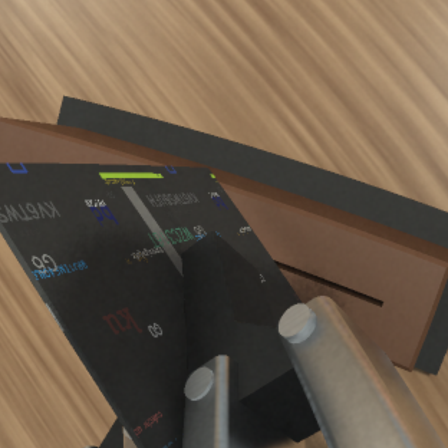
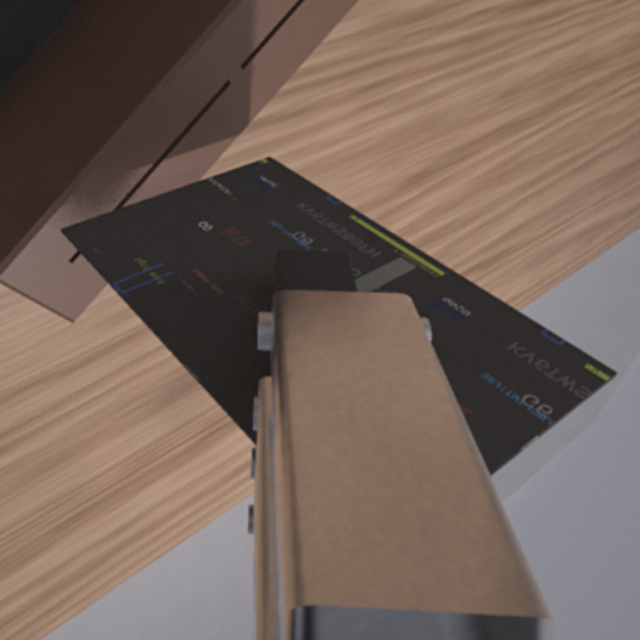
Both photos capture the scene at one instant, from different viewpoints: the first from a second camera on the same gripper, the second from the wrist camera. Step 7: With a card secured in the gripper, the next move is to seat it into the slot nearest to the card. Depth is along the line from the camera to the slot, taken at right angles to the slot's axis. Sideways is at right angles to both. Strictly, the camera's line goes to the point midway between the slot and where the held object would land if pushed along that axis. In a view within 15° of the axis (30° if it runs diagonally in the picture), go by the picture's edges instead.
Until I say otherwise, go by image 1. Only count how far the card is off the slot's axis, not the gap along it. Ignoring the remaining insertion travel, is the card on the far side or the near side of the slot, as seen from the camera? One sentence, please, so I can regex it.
It is on the near side.

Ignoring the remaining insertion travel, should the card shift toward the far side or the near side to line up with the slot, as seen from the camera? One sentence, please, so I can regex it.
It should shift toward the far side.

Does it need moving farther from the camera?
Yes.

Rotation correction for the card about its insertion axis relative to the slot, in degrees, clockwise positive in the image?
-36.0

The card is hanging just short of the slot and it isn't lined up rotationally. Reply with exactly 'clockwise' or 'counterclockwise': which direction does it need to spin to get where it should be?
counterclockwise

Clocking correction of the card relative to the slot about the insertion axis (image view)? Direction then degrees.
CCW 36.0 deg

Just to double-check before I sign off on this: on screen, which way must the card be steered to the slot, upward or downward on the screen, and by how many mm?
Downward, 2 mm

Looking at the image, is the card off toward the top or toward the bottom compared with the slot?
It's off toward the top of the image.

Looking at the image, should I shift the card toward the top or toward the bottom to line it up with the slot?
Shift it toward the bottom of the image.
